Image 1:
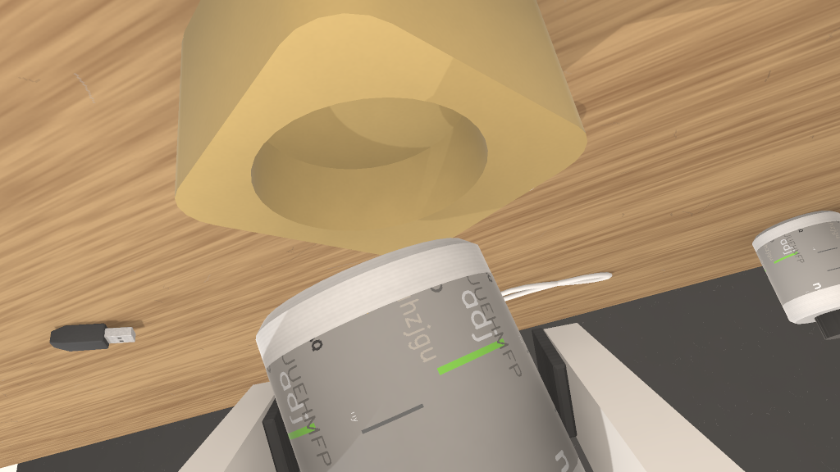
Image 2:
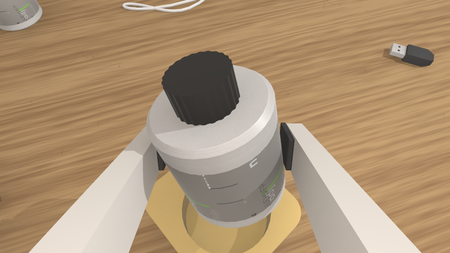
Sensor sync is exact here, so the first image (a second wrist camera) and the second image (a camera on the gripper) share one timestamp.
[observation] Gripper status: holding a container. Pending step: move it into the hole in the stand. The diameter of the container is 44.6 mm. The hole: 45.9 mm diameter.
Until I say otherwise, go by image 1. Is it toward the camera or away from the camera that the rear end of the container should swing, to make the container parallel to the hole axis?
toward

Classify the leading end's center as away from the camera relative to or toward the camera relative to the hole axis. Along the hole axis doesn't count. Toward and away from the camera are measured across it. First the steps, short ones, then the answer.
Image 1: leading end at (368, 286), hole at (373, 177)
Image 2: leading end at (236, 182), hole at (226, 207)
Let g be the gap along the axis, d the offset away from image 1's camera, and s the offset to the right in image 1
s ≈ -3.8 mm
In image 1 it looks 20.4 mm out along the axis: 0.85 g + 0.53 d + 0.01 s = 20.4
In image 2 it looks 11.0 mm out along the axis: 0.27 g + 0.96 d + 0.12 s = 11.0
Solving: g = 20.1 mm, d = 6.3 mm
So: away
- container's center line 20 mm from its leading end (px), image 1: (409, 386)
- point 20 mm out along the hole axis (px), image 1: (387, 270)
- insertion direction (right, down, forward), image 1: [-0.16, -0.89, 0.42]
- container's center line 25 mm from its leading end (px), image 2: (224, 149)
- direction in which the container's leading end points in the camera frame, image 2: [0.22, 0.67, 0.71]
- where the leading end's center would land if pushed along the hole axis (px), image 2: (235, 196)
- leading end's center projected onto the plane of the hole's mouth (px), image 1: (356, 195)

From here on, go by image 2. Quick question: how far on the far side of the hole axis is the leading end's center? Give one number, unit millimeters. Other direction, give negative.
6.1

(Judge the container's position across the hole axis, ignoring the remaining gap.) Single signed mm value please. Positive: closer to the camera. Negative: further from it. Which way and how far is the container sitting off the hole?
-6.1
